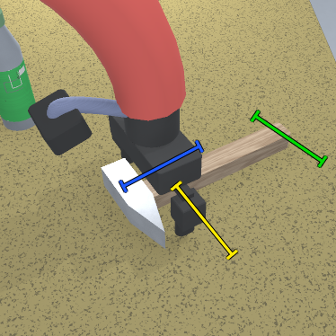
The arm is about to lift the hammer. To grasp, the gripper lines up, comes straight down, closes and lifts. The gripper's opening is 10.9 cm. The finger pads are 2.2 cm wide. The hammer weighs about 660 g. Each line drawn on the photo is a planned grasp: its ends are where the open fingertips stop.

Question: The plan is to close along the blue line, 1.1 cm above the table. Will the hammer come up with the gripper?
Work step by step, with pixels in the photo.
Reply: Open fingertips: (123, 186) and (199, 146)
Way in: a finger hits the hammer at (112, 172).
Answer: No
